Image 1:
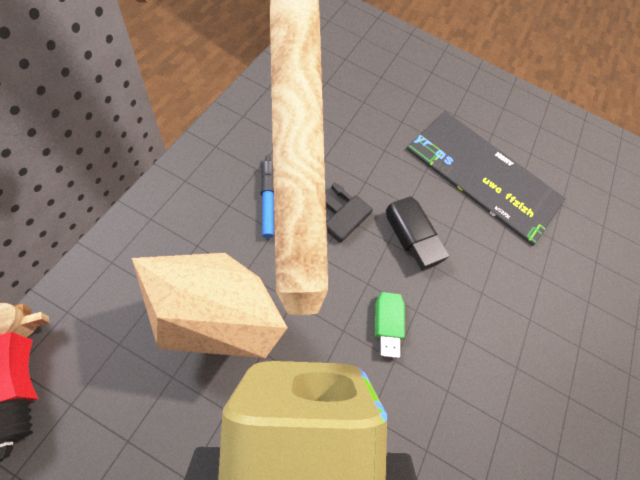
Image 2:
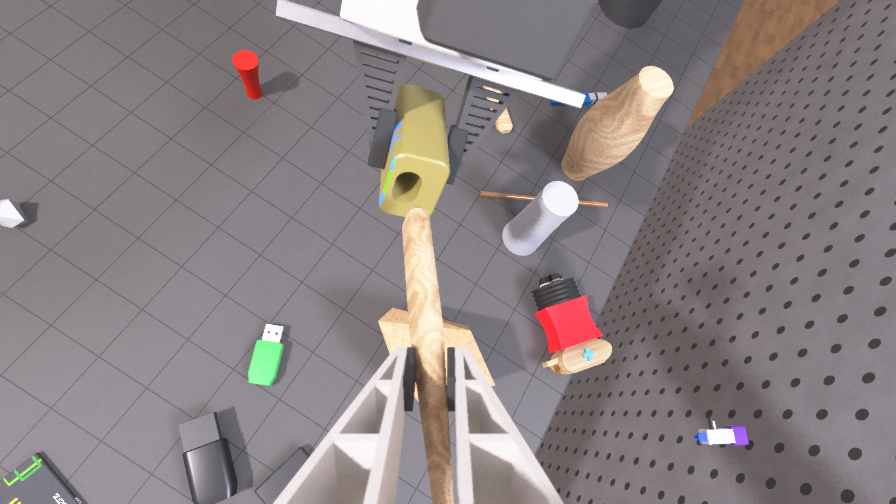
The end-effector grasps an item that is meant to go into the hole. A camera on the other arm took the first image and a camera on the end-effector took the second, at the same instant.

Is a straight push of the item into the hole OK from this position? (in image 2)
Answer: No. Tilt the item's tail end 4° to the left, pivoting on its leading end. Move the item 3.4 mm to the left and 3.2 mm toward the viewer. Then guide it straight in.
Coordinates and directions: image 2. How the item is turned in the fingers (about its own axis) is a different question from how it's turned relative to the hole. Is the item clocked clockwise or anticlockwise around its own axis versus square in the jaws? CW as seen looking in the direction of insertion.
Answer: Clockwise
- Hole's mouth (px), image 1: (323, 385)
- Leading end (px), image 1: (303, 311)
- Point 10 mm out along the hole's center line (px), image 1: (325, 327)
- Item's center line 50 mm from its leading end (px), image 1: (296, 47)
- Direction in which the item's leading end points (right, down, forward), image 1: [0.03, 1.00, -0.07]
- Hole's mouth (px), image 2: (406, 187)
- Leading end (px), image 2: (414, 214)
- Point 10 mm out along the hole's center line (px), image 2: (406, 204)
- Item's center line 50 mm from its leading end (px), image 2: (425, 321)
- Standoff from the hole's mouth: 12.3 mm
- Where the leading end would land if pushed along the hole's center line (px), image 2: (414, 193)
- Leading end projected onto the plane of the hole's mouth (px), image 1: (300, 380)
